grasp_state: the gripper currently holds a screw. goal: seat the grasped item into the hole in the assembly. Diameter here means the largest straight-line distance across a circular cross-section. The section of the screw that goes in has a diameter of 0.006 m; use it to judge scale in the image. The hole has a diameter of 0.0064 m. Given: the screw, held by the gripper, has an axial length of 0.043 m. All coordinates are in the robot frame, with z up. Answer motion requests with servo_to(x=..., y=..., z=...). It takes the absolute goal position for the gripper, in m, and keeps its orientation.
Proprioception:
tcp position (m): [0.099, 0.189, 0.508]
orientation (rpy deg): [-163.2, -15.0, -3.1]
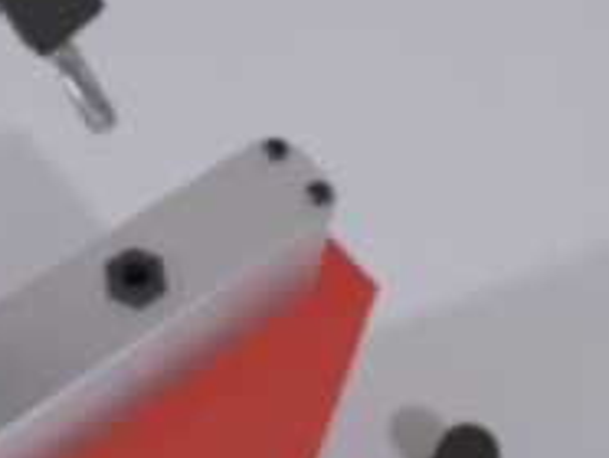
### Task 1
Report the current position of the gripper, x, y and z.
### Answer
[0.099, 0.189, 0.508]
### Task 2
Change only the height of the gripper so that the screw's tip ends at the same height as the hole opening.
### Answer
servo_to(x=0.099, y=0.189, z=0.468)
